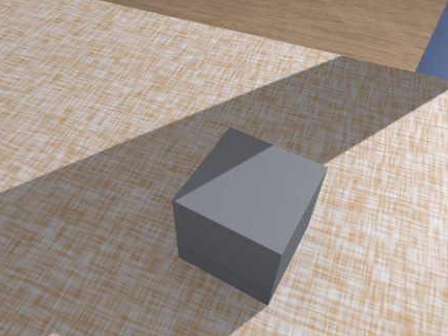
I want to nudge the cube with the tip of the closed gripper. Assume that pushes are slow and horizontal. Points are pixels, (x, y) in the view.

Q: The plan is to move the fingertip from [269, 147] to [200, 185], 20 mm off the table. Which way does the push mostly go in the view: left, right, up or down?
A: left

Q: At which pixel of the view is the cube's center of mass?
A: [248, 215]

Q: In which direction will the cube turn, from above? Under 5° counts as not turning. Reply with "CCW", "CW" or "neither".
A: CCW
